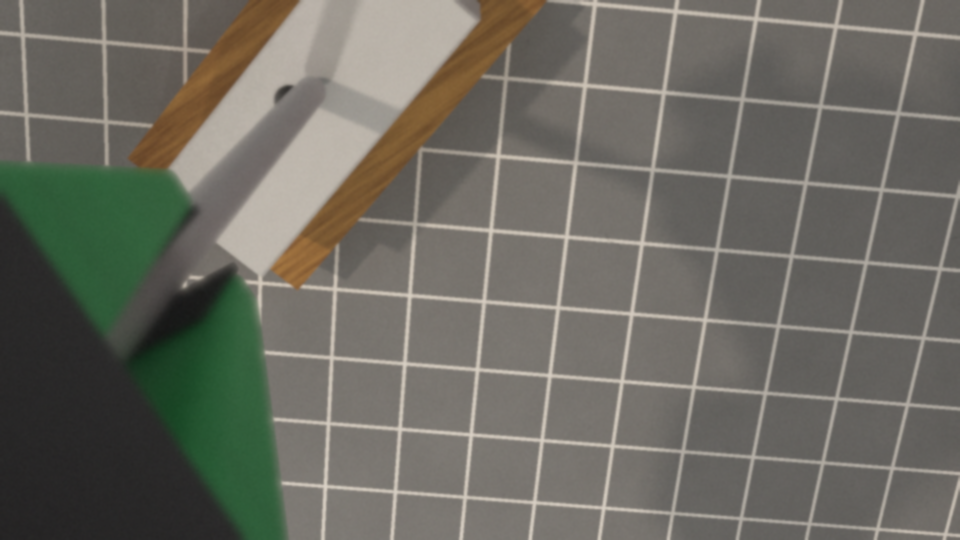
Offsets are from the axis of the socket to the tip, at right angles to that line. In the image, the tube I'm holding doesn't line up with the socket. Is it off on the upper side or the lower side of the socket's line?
upper

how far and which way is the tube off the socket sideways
4.7 mm right

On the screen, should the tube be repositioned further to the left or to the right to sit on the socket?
It should be repositioned further to the left.

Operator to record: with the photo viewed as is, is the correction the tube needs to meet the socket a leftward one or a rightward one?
Leftward
